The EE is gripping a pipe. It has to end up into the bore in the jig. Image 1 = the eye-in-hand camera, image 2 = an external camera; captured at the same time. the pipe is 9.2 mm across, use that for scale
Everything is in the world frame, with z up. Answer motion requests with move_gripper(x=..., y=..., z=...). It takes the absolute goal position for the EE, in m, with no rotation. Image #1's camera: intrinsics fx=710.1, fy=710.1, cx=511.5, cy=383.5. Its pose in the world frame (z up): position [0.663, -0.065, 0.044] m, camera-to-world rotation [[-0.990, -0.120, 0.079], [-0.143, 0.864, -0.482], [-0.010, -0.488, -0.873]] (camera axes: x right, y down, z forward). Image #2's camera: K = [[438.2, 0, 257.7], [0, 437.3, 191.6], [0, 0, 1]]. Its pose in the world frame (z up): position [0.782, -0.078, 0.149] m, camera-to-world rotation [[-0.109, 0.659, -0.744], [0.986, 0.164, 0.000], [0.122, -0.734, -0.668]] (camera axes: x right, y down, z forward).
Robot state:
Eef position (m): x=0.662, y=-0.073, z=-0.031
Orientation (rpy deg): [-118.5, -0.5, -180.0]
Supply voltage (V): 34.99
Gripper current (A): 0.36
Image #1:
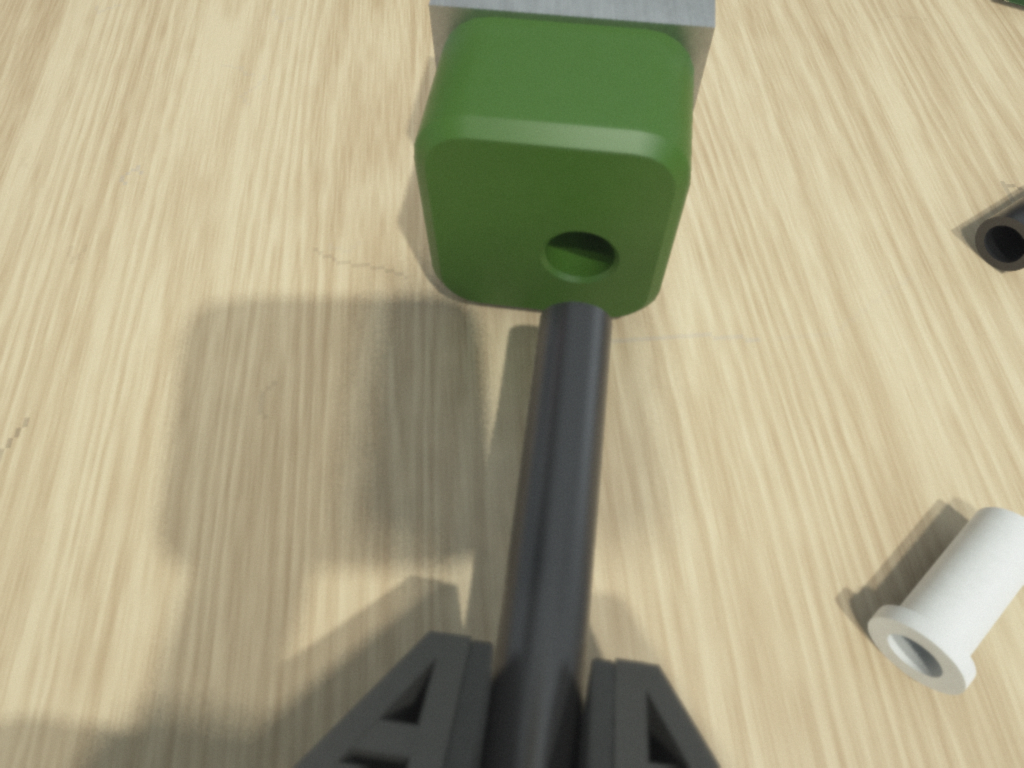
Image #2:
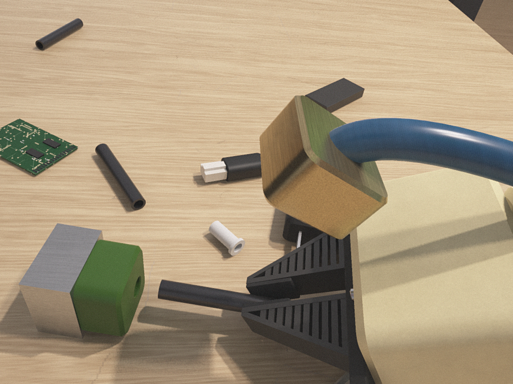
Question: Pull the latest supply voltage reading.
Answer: 34.99 V

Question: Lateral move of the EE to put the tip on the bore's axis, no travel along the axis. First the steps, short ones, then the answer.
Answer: Now at x=0.662, y=-0.073, z=-0.031
Move by x=0.001, y=0.000, z=-0.001
x: 0.662 + 0.001 = 0.663
y: -0.073 + 0.000 = -0.073
z: -0.031 - 0.001 = -0.032
So: move_gripper(x=0.663, y=-0.073, z=-0.032)
